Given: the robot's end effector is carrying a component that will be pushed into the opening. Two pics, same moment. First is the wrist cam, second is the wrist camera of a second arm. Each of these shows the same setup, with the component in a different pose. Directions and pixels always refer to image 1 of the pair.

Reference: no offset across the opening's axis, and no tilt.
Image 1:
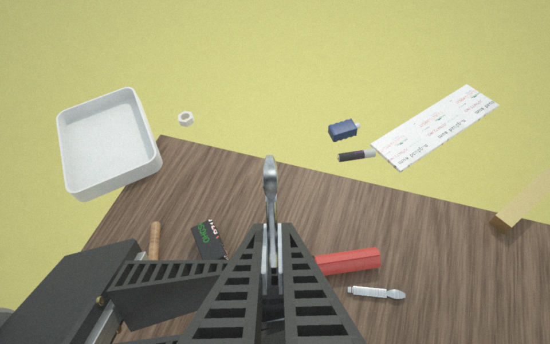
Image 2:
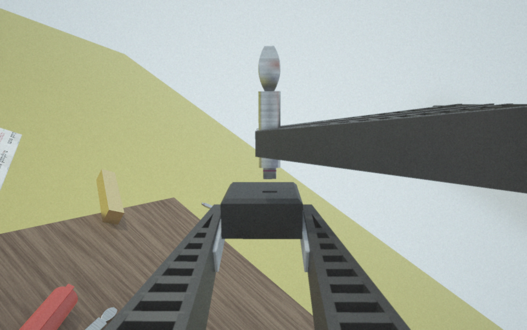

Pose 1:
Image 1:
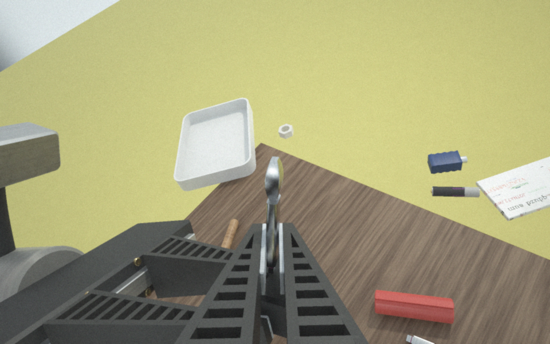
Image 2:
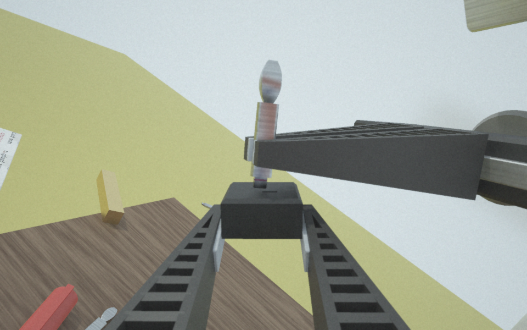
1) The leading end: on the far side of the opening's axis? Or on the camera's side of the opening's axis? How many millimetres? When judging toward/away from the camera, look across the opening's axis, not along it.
3 mm to the far side
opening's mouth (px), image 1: (264, 276)
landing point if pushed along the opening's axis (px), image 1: (271, 272)
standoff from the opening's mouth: 1 mm

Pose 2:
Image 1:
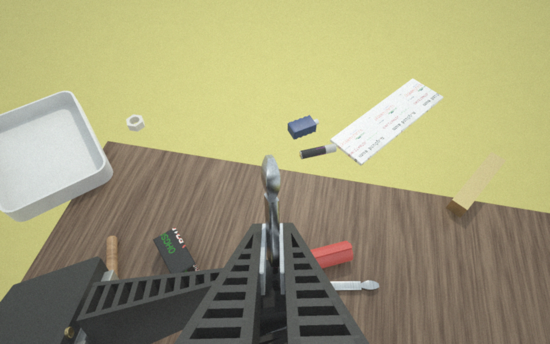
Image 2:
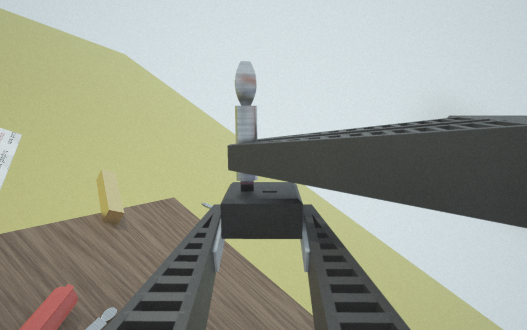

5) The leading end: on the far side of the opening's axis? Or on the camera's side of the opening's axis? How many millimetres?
10 mm to the far side
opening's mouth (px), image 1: (276, 285)
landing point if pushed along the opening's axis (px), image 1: (274, 270)
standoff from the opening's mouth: 0 mm

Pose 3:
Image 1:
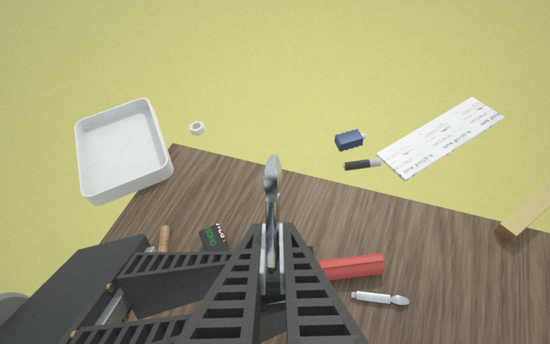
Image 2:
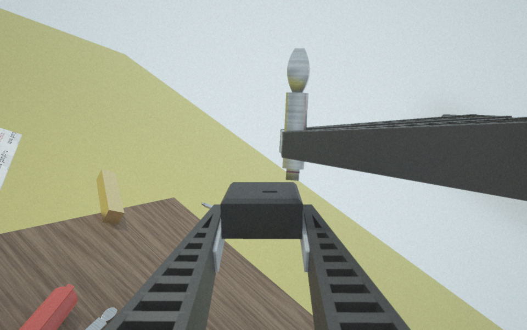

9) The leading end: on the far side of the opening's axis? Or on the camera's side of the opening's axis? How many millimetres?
9 mm to the camera's side
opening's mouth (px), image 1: (273, 266)
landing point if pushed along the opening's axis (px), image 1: (272, 279)
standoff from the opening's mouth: 5 mm
